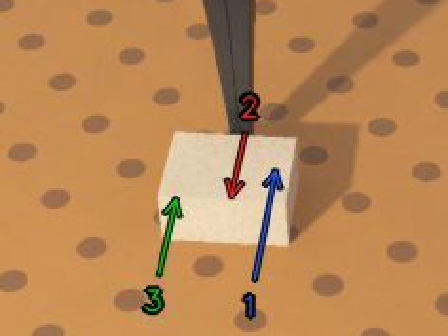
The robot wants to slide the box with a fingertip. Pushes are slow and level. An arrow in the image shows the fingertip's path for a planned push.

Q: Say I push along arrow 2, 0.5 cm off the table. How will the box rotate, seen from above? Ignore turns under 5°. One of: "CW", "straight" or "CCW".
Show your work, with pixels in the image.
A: The push goes from (244, 133) to (231, 196).
In the image, it goes mostly down.
The center of mass is at (230, 188). Projected to the push's height, it's at (231, 202).
The push's line passes through the center of mass.
Pushing down, through the center of mass, slides it with almost no turn.
Answer: straight
